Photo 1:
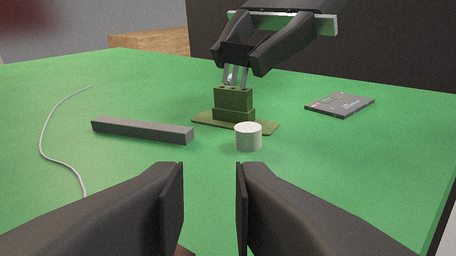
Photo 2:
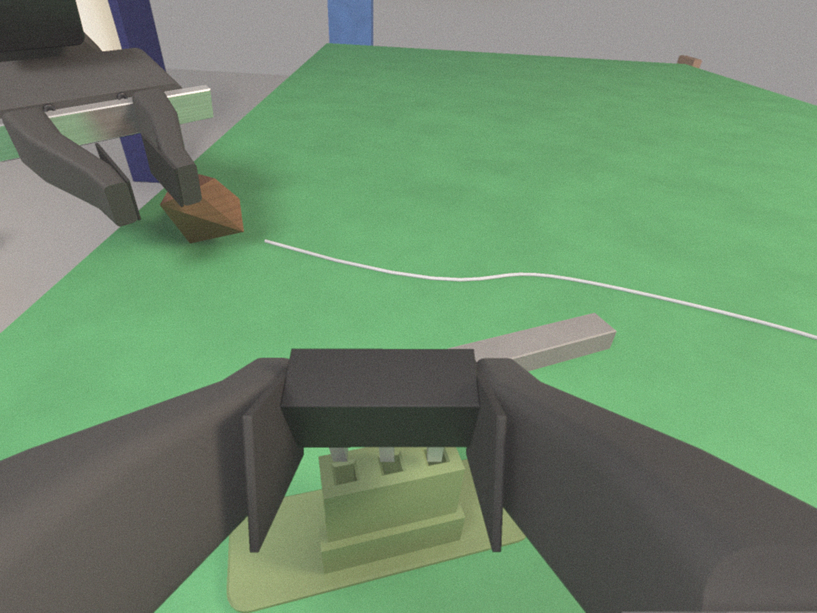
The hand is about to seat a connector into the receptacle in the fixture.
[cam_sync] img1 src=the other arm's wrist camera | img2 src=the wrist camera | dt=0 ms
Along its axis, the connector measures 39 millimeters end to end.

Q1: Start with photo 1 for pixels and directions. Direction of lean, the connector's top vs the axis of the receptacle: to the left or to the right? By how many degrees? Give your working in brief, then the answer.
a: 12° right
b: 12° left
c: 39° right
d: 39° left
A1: Lower end at [233, 85]
30 mm back along its center line: [238, 53]
If it were straight, that would be at [231, 53]
The difference has a component of 6.5 px to the right
At about 1.09 px/mm, that's 6.5 / 1.09 = 6.0 mm
Its top leans asin(6.0 / 30) = 12° that way, so its lower end points to the left
So: a

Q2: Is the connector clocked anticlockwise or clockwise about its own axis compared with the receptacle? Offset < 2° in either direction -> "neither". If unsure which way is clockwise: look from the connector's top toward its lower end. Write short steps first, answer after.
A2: Across its lower end, its midline runs from [222, 82] to [244, 88]
Matched to the receptacle, that would run from [220, 82] to [246, 88]
So it's rolled about 15° clockwise
So: clockwise

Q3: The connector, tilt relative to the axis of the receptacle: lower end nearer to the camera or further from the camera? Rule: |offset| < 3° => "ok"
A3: nearer

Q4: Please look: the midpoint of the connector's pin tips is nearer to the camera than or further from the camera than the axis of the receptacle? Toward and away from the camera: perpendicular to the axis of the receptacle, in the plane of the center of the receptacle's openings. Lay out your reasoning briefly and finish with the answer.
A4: Photo 1: lower end at [233, 85], receptacle at [232, 88]
Photo 2: lower end at [387, 454], receptacle at [391, 462]
Let g be the gap along the axis, d the offset away from photo 1's camera, and s the offset to the right in photo 1
s ≈ 0.6 mm
In photo 1 it looks 2.5 mm out along the axis: 0.96 g + 0.28 d = 2.5
In photo 2 it looks 1.9 mm out along the axis: 0.58 g - 0.58 d - 0.57 s = 1.9
Solving: g = 2.9 mm, d = -1.0 mm
So: nearer

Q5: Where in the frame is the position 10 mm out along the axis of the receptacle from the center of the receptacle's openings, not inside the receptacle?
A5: [232, 77]

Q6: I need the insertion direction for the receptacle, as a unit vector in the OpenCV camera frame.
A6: [0.05, 0.91, 0.42]

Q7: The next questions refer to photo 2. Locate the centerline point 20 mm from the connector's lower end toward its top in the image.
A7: [384, 419]

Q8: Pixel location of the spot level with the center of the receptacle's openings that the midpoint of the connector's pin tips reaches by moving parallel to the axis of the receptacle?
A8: [387, 461]

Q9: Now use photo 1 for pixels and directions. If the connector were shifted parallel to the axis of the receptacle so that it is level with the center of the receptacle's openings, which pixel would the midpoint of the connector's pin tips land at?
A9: [233, 88]
